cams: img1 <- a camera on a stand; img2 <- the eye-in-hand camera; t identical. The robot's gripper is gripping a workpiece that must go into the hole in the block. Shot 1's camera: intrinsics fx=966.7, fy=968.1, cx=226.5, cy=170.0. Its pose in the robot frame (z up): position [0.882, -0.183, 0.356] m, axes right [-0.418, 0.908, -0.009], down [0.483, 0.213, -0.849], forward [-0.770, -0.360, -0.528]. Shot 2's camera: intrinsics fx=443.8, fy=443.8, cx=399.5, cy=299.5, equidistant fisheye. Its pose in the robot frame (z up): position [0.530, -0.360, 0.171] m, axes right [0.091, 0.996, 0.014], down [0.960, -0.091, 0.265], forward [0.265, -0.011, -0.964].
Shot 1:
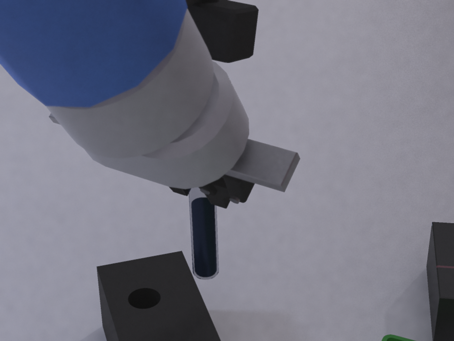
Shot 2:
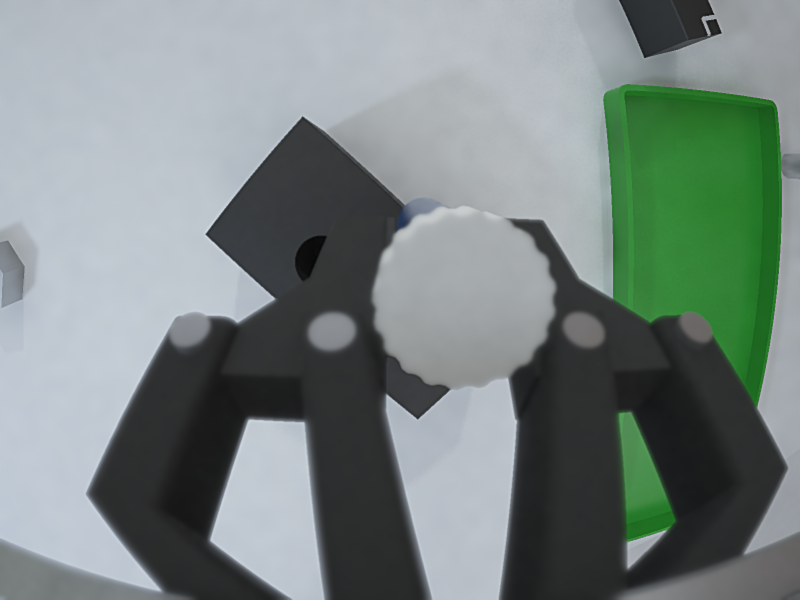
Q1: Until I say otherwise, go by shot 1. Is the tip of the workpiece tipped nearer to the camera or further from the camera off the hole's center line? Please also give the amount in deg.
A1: 0 degrees

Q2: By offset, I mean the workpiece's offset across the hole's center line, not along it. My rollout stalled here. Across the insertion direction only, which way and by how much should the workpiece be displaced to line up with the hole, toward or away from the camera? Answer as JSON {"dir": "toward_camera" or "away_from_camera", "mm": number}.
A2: {"dir": "away_from_camera", "mm": 5.2}

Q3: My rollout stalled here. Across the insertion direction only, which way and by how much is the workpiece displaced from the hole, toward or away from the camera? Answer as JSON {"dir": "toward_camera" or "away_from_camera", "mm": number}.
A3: {"dir": "toward_camera", "mm": 5.2}
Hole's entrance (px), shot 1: [144, 298]
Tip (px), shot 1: [205, 272]
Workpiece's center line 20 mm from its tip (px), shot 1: [204, 239]
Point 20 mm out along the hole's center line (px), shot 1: [142, 266]
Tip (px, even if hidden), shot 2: [423, 223]
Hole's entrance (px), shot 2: [321, 263]
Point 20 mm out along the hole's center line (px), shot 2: [309, 277]
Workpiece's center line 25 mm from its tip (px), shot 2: [430, 235]
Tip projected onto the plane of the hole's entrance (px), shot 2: [419, 217]
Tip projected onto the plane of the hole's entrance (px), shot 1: [206, 301]

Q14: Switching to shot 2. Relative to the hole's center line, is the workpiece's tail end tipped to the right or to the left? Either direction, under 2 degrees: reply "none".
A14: none
